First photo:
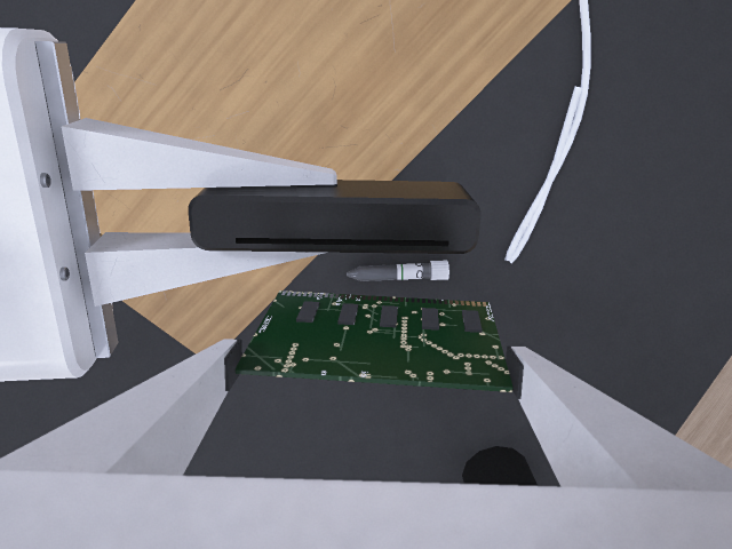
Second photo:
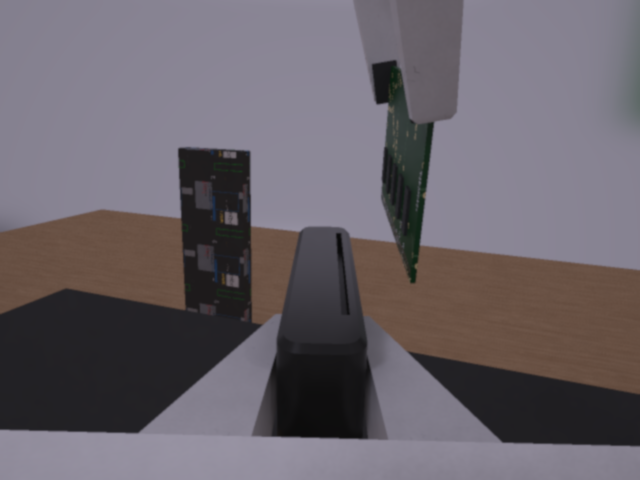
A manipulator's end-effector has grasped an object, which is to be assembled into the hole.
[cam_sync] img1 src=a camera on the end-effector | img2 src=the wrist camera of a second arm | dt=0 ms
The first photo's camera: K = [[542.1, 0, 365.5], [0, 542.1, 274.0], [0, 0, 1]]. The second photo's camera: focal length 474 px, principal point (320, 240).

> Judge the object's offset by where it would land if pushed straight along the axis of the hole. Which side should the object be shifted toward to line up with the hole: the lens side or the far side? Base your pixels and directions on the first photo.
the lens side
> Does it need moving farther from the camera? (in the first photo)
No.
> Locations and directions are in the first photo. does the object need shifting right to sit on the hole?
no
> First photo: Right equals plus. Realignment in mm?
-13.7 mm
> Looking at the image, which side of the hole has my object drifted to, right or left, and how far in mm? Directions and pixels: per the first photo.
Right, 13.7 mm
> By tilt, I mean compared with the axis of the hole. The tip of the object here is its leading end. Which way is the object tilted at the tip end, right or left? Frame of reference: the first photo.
Right
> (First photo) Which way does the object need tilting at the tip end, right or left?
Left
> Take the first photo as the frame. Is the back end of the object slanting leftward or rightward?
It slants leftward.
